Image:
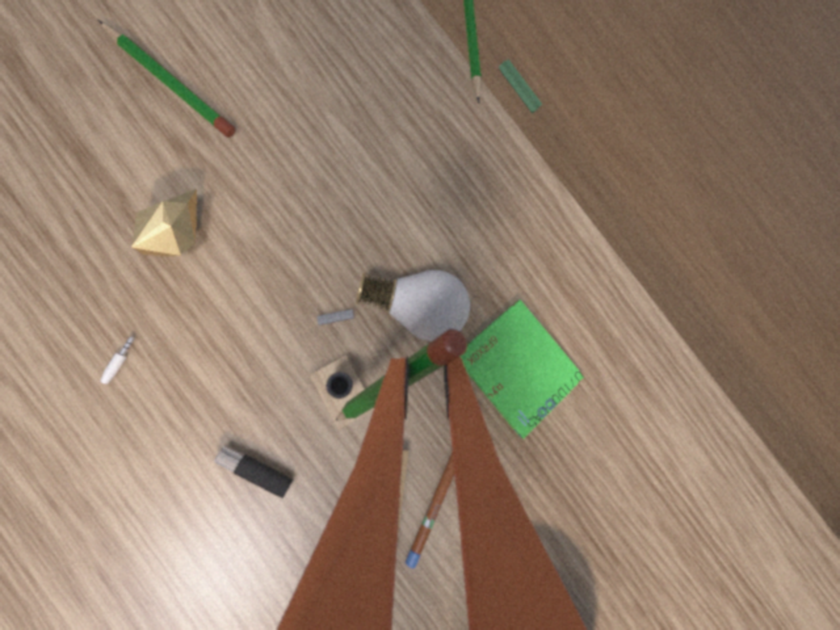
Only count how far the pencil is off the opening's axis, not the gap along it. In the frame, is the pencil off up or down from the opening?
down
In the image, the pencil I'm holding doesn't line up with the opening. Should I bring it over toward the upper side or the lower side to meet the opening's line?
upper
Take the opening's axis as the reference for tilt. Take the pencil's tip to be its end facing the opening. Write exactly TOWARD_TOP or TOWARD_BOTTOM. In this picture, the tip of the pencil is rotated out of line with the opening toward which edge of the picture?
TOWARD_BOTTOM
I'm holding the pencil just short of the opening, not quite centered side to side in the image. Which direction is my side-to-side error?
Leftward.
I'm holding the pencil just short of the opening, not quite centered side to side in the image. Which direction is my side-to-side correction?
Rightward.
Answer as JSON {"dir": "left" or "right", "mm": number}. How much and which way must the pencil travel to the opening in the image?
{"dir": "right", "mm": 1}
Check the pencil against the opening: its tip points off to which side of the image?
Left
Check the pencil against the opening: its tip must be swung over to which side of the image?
Right
